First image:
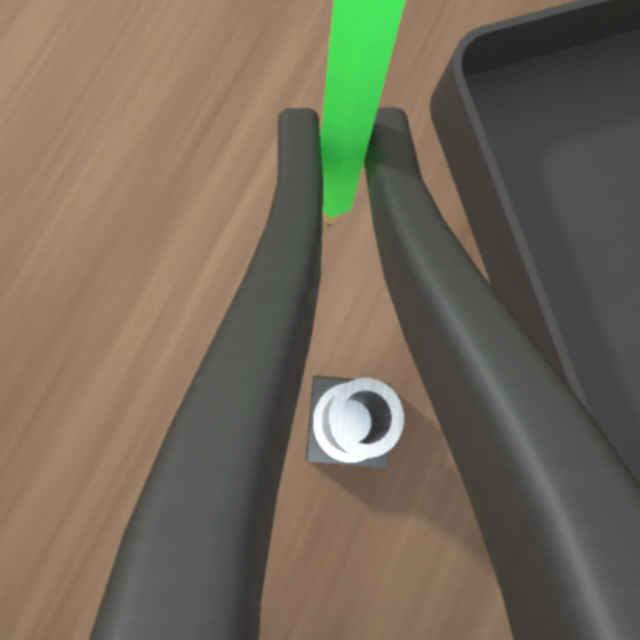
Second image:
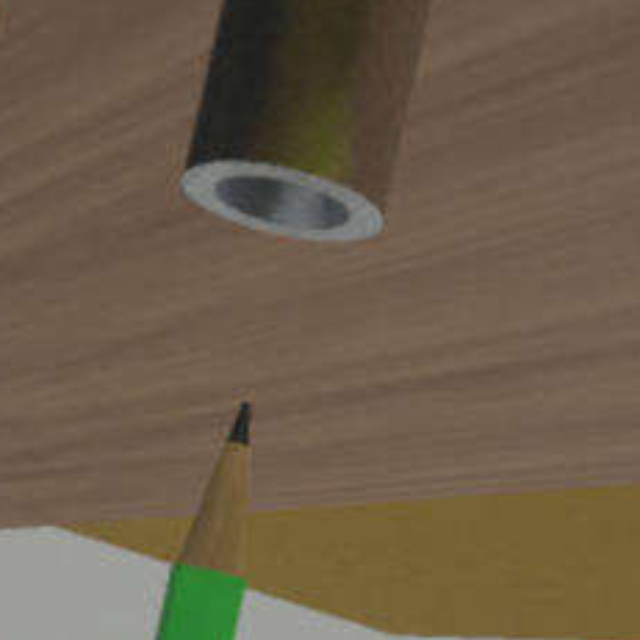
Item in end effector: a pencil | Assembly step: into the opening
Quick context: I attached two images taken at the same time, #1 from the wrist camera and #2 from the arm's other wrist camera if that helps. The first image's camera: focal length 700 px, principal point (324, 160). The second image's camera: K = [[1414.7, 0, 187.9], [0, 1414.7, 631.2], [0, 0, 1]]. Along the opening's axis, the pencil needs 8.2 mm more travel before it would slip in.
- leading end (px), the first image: (328, 224)
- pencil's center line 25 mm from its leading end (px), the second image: (195, 635)
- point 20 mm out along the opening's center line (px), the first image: (377, 413)
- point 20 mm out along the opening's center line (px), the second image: (224, 458)
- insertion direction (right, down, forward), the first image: [-0.05, 0.37, 0.93]
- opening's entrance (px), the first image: (366, 417)
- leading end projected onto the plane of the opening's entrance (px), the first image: (327, 234)

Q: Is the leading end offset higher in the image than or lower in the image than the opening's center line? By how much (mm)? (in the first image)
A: higher, 40 mm
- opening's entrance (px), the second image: (282, 203)

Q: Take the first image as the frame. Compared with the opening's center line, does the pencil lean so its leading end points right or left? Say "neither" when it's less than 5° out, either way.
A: neither
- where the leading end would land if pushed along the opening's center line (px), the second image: (264, 326)
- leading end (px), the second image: (246, 402)
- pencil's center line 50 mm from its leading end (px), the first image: (344, 131)
